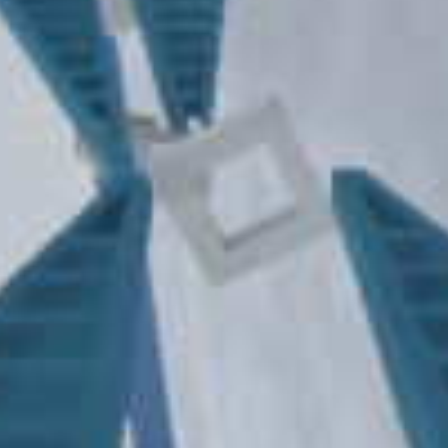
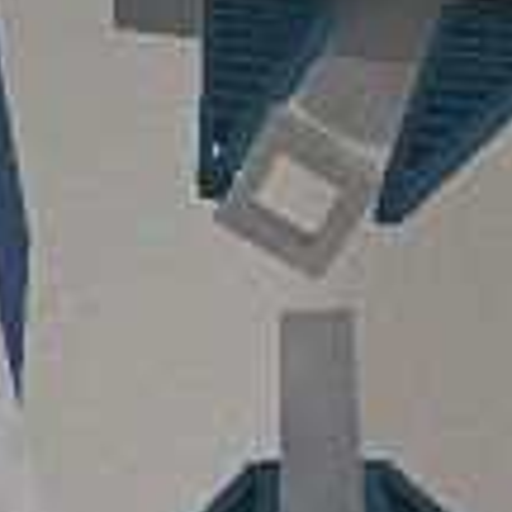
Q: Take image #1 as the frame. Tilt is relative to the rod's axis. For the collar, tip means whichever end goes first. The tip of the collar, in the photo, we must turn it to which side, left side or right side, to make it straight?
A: left

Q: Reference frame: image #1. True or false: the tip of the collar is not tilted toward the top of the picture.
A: False

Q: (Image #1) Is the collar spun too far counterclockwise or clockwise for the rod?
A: Counterclockwise

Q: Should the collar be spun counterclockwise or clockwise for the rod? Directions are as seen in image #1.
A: Clockwise

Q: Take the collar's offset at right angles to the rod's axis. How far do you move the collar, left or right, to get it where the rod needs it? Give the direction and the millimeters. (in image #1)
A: 2.5 mm left

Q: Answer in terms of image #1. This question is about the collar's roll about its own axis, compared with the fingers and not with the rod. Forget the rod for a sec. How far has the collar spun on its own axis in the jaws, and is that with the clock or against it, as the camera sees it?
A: 26 degrees against the clock

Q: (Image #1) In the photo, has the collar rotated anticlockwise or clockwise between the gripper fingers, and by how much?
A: It has rotated 26° anticlockwise between the fingers.

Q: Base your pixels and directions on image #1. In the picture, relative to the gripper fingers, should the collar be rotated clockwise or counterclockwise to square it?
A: It should be rotated clockwise.
